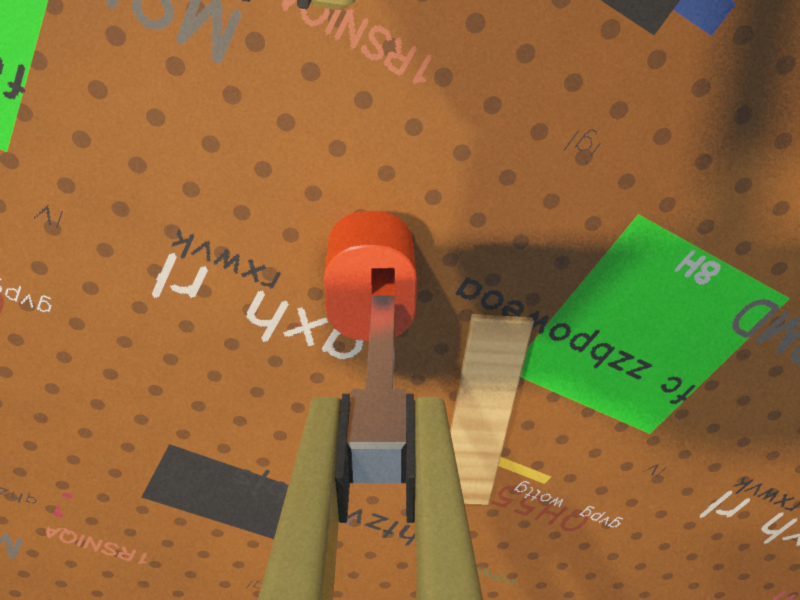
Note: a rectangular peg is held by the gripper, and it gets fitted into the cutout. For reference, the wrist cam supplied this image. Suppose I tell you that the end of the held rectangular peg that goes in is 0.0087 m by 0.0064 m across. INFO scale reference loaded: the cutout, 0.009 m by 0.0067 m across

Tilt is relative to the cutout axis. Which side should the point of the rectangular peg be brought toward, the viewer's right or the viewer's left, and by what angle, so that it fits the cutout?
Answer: The viewer's left, 2°

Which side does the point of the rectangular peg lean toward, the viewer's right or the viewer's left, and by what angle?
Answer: The viewer's right, 2°

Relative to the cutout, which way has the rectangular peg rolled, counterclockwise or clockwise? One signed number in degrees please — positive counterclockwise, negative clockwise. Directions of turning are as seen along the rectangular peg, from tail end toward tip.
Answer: 0

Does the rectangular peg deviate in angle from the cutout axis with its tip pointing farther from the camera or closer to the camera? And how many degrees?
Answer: Farther, 1°

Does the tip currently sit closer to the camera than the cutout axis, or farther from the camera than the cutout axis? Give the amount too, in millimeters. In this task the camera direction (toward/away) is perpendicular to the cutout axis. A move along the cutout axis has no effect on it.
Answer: Farther, 6.8 mm
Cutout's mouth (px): (383, 281)
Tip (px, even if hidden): (383, 307)
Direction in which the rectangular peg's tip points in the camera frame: [0.01, -0.55, 0.84]
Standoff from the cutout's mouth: 3.0 mm
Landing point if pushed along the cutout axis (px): (383, 301)
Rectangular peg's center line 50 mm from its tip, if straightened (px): (386, 435)
